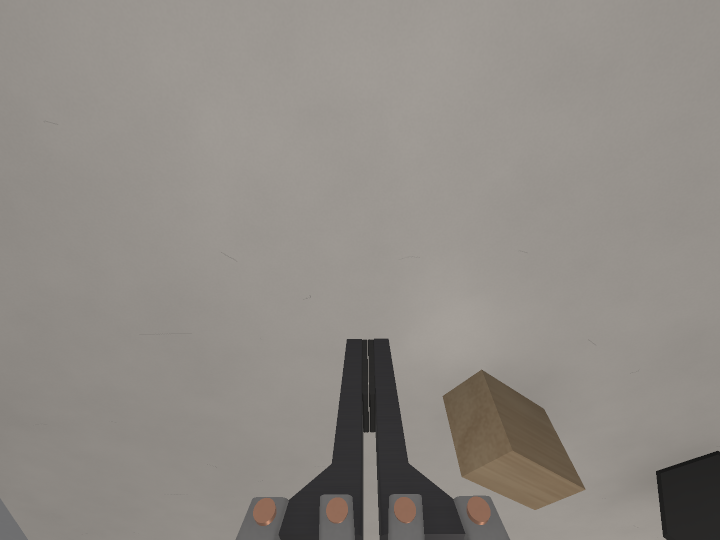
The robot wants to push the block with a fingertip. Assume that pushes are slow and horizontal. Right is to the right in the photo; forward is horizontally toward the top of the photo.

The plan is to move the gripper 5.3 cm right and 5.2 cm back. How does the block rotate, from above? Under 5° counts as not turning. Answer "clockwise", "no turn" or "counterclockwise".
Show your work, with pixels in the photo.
The push goes from [368, 358] to [486, 440].
In the photo, it goes mostly right.
The center of mass is at [507, 438]. Projected to the push's height, it's at [514, 457].
The push's line passes through the center of mass.
Pushing right, through the center of mass, slides it with almost no turn.
Answer: no turn

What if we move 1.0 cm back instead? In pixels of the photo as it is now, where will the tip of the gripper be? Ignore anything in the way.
[367, 377]
